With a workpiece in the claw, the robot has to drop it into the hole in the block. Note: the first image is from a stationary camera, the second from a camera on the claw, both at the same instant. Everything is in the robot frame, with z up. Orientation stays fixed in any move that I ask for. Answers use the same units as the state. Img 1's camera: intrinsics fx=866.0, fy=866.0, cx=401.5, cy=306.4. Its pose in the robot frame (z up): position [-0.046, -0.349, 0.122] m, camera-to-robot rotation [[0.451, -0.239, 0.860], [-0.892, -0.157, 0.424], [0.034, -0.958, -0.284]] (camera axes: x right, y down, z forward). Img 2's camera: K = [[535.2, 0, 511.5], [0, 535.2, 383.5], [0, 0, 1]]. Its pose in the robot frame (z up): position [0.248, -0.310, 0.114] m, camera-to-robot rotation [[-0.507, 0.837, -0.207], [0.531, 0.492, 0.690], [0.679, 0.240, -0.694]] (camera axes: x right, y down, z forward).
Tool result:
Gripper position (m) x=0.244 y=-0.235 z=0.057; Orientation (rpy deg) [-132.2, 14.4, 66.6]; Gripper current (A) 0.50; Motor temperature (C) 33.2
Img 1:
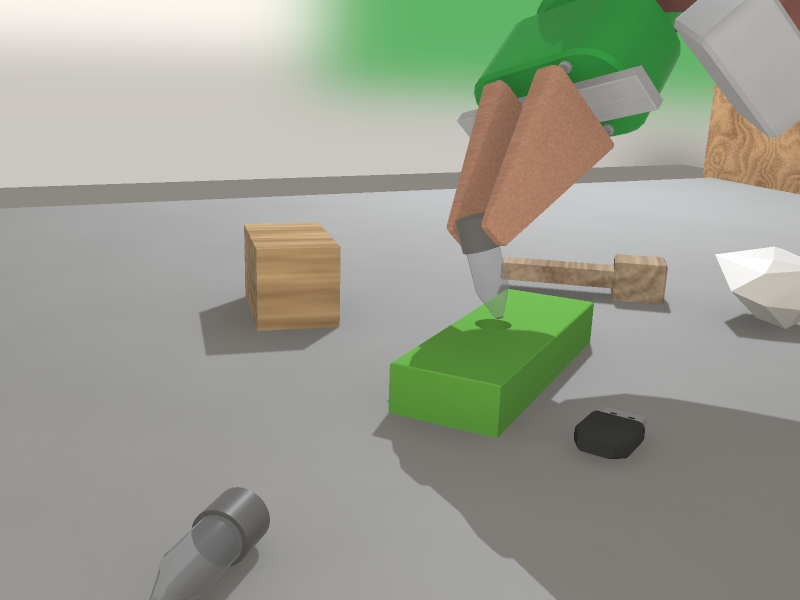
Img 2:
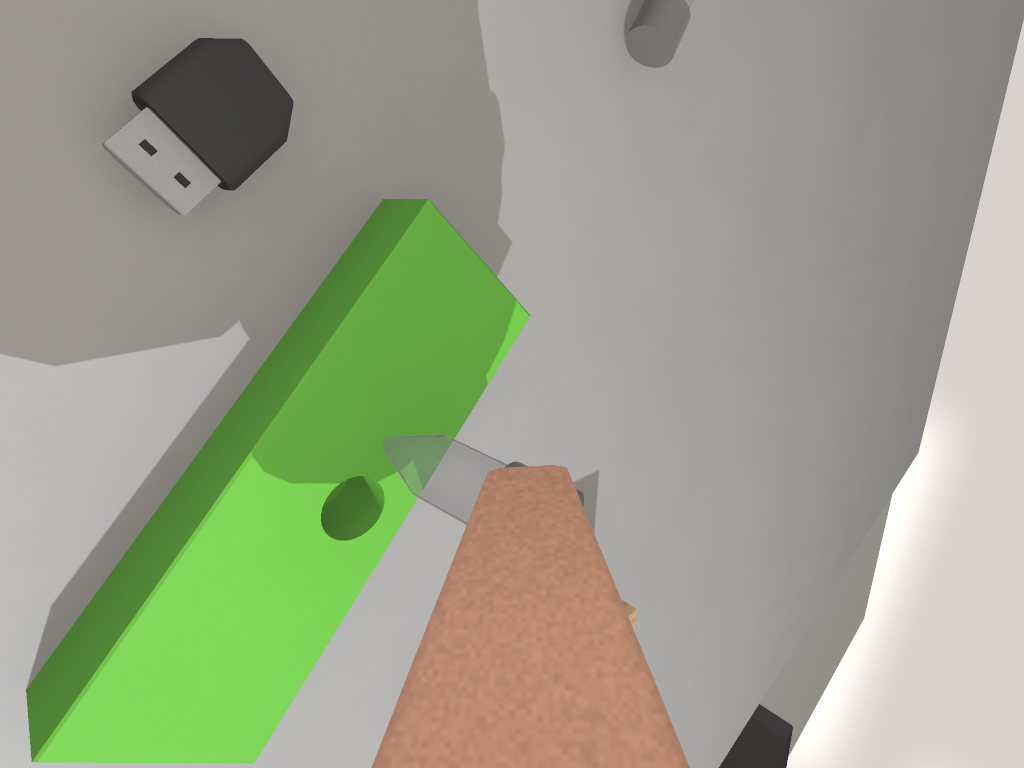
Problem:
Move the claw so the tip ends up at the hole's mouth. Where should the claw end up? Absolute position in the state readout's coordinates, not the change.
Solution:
x=0.259 y=-0.227 z=0.049
